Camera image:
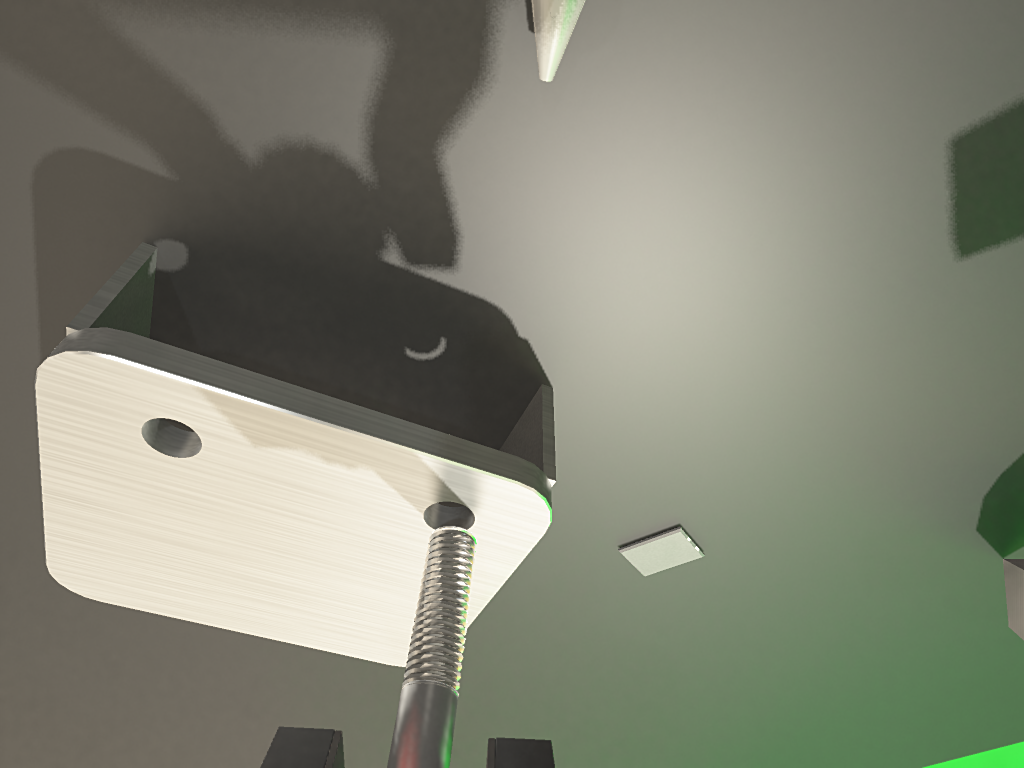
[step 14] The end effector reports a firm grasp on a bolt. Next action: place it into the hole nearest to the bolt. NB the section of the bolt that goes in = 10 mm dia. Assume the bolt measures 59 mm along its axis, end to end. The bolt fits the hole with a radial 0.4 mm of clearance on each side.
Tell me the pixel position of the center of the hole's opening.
(449, 517)

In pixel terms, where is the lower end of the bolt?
(453, 539)

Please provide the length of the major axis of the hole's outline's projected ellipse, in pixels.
52

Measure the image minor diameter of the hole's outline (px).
31

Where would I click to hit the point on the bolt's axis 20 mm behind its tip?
(439, 632)

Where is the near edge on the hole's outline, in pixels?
(450, 501)

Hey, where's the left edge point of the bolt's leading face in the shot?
(430, 536)

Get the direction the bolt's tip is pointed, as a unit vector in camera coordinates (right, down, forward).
[0.07, -0.68, 0.73]

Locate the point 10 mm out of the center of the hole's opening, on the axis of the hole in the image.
(444, 559)

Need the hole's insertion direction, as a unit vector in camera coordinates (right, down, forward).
[0.02, -0.66, 0.75]

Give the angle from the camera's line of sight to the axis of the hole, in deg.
54

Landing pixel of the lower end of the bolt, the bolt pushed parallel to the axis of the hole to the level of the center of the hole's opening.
(455, 521)

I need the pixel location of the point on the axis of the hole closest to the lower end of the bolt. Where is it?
(447, 535)

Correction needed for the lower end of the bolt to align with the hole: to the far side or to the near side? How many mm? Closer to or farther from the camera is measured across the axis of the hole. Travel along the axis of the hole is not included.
1 mm to the near side

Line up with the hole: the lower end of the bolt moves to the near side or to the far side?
Near side

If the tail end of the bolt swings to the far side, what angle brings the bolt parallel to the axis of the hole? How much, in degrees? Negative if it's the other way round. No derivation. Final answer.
-1

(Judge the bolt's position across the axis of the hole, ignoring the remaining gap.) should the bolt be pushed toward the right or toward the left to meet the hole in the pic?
toward the left

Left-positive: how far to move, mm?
1 mm
